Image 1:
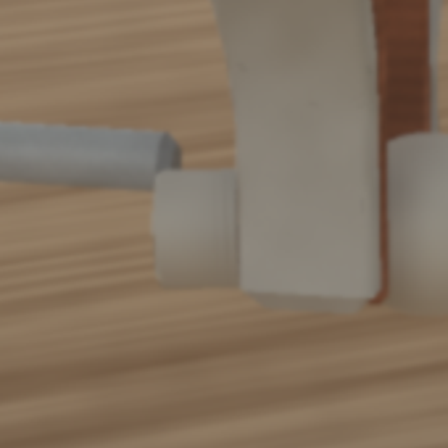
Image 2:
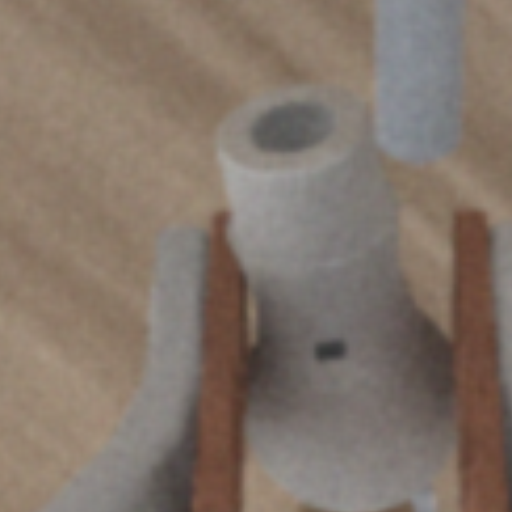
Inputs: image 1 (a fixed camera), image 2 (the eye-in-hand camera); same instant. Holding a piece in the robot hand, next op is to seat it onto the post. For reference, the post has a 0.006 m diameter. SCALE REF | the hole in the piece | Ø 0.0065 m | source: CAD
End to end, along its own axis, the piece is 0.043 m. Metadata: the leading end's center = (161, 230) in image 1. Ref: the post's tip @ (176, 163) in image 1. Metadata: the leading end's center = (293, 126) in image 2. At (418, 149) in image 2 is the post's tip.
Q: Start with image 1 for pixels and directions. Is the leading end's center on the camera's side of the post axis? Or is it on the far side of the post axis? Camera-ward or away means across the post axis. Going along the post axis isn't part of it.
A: Camera's side

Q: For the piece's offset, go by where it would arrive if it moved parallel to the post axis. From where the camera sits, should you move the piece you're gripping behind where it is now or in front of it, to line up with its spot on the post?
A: Behind

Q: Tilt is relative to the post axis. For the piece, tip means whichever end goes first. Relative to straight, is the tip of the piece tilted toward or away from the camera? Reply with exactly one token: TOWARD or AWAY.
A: TOWARD

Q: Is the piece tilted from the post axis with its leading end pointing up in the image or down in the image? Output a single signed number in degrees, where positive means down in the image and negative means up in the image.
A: 5

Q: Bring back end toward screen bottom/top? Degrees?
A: Toward screen bottom, 5°
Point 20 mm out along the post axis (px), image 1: (374, 175)
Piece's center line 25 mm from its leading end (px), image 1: (420, 224)
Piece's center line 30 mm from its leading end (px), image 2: (361, 439)
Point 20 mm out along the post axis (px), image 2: (416, 363)
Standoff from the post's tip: 1.0 mm
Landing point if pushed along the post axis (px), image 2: (293, 114)
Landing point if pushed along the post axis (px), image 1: (150, 229)
